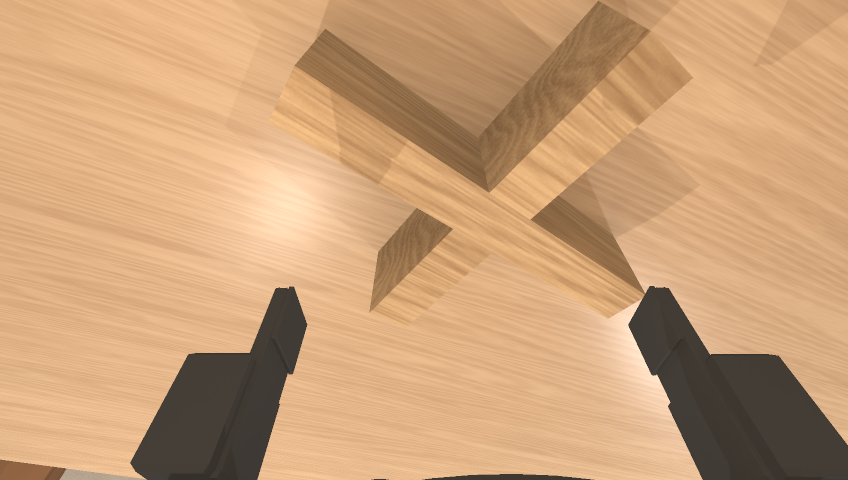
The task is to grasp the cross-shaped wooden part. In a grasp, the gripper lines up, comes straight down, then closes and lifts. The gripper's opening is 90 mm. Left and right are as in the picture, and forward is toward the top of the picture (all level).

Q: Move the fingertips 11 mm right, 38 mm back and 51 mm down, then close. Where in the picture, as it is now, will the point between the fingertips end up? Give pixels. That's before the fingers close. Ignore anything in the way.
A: (477, 270)

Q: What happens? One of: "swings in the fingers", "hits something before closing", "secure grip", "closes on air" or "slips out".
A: hits something before closing
